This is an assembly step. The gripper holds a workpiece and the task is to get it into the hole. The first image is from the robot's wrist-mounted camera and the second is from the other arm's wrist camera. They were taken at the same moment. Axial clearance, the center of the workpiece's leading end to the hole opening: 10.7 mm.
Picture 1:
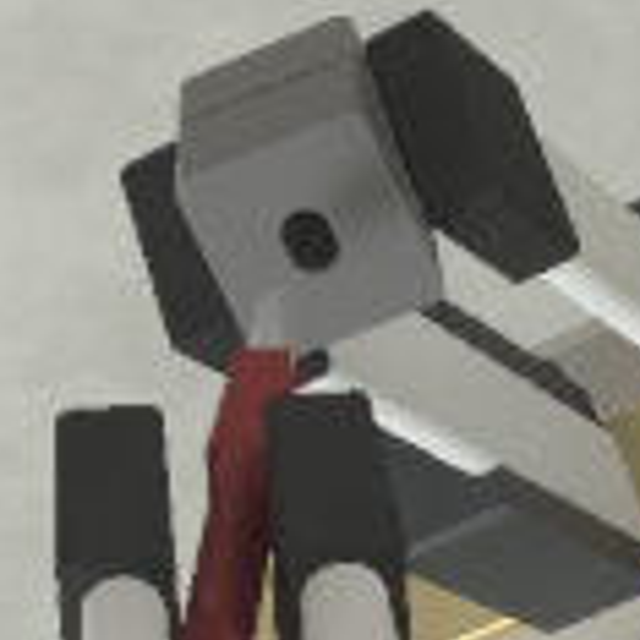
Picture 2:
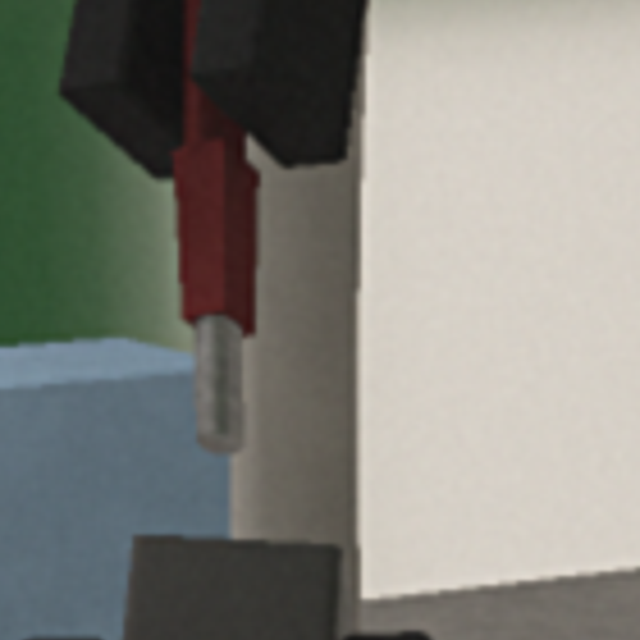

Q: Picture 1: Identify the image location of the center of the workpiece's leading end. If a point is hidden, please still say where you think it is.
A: [279, 316]
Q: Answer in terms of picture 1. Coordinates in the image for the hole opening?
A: [310, 241]
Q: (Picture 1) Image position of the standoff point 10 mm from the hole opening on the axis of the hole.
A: [314, 295]
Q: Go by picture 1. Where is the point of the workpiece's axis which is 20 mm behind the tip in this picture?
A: [255, 443]
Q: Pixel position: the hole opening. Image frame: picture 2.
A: [246, 572]
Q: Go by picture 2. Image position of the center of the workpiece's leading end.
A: [220, 445]
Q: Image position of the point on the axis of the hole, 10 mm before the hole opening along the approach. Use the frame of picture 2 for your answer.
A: [256, 456]
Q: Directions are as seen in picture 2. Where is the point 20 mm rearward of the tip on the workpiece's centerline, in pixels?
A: [217, 232]
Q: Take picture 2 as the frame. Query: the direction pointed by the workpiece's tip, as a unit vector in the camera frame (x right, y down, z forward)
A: [-0.01, 0.89, -0.46]
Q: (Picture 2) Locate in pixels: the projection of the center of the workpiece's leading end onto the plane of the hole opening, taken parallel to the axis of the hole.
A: [209, 568]
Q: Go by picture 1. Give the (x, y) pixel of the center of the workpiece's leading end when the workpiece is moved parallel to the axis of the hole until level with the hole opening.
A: [276, 258]
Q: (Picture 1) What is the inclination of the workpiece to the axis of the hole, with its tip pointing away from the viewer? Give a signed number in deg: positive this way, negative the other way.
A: -0.1
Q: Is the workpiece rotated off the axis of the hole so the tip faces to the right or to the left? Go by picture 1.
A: right
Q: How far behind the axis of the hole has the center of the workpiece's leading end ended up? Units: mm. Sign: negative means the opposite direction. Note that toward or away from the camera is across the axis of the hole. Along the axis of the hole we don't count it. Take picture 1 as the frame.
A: 1.4
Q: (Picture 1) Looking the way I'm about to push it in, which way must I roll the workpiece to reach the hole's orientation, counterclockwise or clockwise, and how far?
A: Counterclockwise, 21.1°.
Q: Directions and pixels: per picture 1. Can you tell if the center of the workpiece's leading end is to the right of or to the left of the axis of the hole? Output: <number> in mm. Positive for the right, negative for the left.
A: -2.8
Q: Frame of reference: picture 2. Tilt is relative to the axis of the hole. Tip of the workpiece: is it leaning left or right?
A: Right.
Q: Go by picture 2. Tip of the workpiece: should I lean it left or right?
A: Left.
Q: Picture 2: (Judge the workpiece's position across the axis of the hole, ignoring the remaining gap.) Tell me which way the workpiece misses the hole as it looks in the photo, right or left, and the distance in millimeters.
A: Left, 3.1 millimeters
